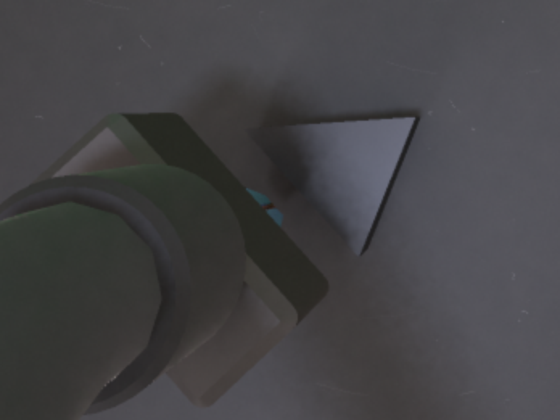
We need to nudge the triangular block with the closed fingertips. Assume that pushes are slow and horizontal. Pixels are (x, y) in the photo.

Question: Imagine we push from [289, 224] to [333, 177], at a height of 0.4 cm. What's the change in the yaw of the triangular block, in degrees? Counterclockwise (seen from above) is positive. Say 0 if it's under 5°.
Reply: 0
